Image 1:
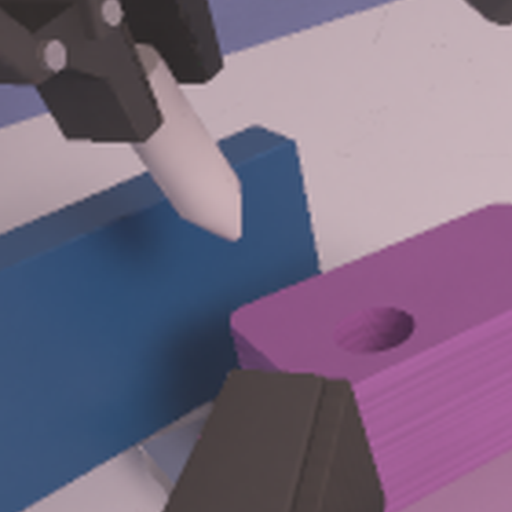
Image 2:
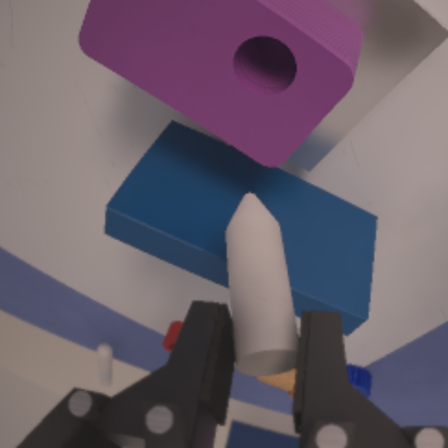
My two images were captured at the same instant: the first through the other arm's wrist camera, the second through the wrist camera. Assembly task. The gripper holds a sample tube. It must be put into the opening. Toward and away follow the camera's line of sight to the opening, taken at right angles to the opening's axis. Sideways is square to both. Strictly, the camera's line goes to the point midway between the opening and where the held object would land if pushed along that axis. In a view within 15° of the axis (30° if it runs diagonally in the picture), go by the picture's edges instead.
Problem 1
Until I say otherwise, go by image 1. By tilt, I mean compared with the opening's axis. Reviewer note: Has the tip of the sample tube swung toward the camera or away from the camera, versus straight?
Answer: The tip has swung 13.8° away from the camera.

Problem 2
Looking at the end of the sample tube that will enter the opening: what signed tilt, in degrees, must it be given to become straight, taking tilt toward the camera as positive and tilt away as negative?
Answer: 13.8°

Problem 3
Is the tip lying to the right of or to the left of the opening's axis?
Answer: Left

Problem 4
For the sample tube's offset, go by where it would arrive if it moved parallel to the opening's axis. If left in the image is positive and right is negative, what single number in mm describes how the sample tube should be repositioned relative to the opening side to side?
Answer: -23.5 mm

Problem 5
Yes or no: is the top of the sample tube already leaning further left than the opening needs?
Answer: yes

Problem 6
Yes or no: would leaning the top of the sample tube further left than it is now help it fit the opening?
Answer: no

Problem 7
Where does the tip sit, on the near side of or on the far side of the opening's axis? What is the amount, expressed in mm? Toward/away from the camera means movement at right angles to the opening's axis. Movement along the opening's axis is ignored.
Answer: Far side, 14.8 mm

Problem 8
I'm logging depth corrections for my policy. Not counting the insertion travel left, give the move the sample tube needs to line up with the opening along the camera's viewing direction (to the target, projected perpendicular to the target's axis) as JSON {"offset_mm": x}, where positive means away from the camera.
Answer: {"offset_mm": -14.8}
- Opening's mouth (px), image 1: [374, 329]
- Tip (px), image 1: [234, 234]
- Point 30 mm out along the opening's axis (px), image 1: [352, 204]
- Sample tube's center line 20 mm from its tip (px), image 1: [188, 166]
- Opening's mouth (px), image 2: [264, 66]
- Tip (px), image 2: [249, 197]
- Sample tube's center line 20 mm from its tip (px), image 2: [256, 259]
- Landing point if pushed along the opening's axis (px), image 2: [268, 154]
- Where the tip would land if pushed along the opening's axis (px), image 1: [252, 314]
